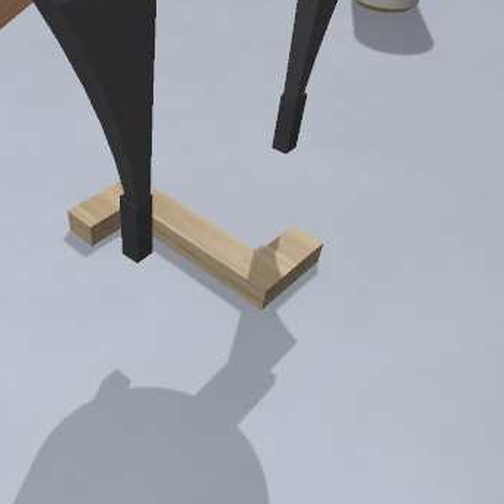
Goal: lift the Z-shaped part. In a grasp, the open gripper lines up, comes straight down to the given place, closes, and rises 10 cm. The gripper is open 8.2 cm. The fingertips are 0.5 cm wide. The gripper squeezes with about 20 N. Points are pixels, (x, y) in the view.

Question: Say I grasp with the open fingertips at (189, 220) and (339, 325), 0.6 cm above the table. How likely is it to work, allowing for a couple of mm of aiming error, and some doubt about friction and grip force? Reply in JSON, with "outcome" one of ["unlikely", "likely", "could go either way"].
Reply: {"outcome": "unlikely"}
